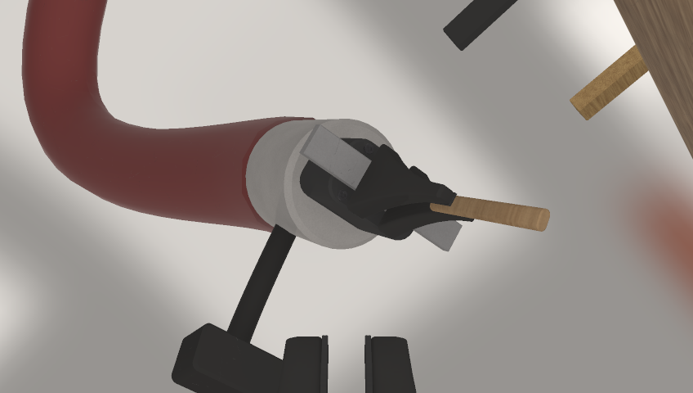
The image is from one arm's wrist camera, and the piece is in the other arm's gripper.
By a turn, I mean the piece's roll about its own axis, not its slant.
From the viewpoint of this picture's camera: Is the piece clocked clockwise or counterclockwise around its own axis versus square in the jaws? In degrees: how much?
11 deg counterclockwise
